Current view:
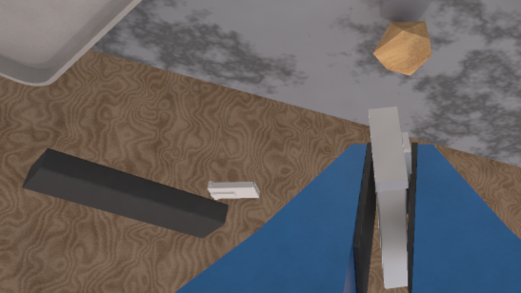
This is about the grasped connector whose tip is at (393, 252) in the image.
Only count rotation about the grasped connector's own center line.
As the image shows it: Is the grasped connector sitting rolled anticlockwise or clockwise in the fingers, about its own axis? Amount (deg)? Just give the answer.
8 deg anticlockwise
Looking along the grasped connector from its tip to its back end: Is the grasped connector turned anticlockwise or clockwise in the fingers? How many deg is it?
8 deg clockwise
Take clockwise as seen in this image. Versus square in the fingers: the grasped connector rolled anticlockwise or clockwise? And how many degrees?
8 deg anticlockwise
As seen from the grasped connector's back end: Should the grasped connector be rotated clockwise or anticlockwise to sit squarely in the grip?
Clockwise
